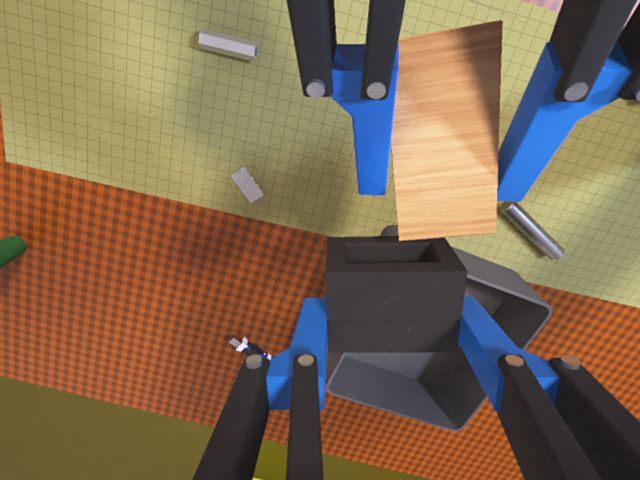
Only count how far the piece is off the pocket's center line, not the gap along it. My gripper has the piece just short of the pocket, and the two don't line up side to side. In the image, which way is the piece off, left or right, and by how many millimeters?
Right, 18.4 mm

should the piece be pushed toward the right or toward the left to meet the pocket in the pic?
toward the left

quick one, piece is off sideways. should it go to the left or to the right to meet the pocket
to the left

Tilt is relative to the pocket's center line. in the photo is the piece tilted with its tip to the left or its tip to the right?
right

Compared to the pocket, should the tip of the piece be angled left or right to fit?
Left.

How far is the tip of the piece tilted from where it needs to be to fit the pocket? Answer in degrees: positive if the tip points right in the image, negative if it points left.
+7°

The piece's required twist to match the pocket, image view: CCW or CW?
CCW

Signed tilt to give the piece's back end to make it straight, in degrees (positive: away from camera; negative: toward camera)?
+2°

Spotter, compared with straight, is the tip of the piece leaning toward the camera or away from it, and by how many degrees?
Away from the camera, 2°
